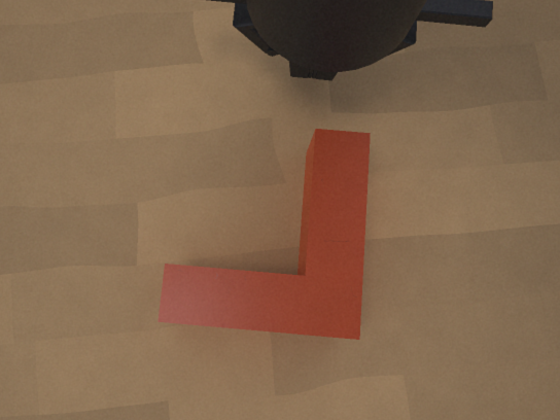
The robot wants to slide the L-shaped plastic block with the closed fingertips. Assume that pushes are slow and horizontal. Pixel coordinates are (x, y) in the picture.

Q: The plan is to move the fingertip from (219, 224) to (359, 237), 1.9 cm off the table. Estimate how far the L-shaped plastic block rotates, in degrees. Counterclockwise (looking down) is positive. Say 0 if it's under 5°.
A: -16
